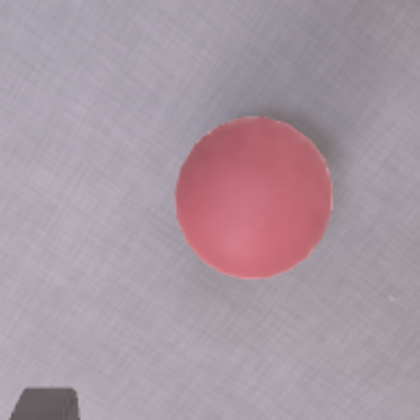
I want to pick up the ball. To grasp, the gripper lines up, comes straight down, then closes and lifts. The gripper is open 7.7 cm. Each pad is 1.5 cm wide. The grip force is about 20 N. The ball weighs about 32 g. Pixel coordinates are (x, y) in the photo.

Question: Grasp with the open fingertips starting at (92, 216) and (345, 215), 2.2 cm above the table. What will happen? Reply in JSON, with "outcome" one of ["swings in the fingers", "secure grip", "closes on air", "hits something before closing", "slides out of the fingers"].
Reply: {"outcome": "secure grip"}
